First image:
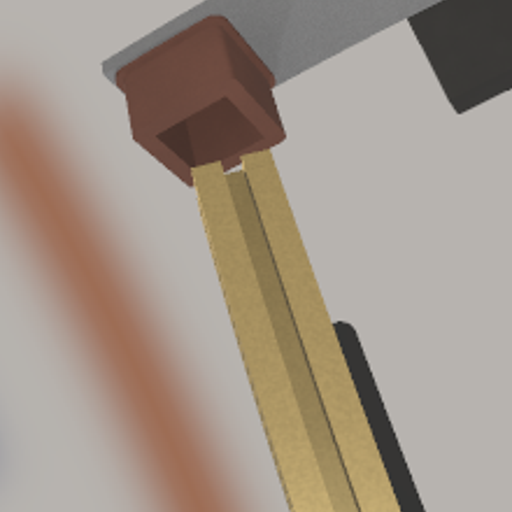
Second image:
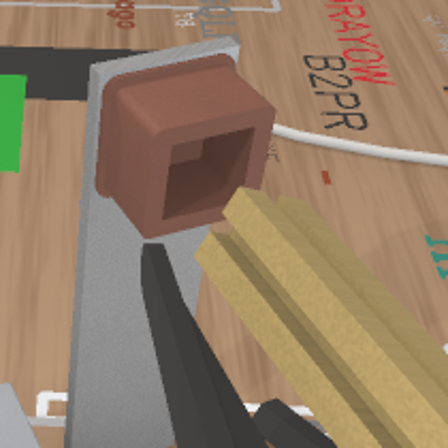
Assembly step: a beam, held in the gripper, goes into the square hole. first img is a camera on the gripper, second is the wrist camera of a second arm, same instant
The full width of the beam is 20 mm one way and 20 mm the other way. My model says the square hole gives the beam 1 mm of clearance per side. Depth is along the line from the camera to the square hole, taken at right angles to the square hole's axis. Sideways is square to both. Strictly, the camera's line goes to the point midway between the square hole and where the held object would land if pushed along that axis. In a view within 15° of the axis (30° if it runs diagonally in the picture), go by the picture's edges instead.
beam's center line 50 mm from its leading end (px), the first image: (288, 354)
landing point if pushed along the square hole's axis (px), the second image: (208, 184)
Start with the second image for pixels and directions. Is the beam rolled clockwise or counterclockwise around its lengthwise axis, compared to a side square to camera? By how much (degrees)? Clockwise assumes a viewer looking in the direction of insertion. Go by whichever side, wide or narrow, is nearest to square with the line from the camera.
counterclockwise, 27°
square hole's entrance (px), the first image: (211, 136)
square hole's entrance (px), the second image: (207, 174)
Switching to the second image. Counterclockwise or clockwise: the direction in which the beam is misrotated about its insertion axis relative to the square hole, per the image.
clockwise
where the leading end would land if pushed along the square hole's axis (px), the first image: (220, 130)
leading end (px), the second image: (248, 228)
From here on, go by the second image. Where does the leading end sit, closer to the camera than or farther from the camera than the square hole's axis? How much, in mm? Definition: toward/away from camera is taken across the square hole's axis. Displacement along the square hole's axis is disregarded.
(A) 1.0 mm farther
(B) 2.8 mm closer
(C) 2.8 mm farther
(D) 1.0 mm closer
C
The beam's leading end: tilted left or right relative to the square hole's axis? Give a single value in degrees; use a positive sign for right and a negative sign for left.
2
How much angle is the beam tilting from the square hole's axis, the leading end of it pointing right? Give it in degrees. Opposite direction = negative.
2
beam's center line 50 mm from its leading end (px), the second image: (380, 384)
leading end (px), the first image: (233, 182)
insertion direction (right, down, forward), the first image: [-0.30, -0.82, 0.49]
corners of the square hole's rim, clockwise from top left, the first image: (155, 136), (225, 95), (265, 137), (198, 174)
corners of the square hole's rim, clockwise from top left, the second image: (171, 145), (255, 126), (241, 201), (161, 220)
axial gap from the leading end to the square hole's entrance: 18.1 mm
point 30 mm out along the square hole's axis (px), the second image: (277, 249)
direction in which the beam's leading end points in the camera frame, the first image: [-0.33, -0.82, 0.47]
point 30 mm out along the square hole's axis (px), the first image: (234, 226)
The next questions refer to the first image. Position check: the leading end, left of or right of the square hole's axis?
right
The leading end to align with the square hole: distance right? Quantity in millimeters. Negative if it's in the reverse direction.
-2.7
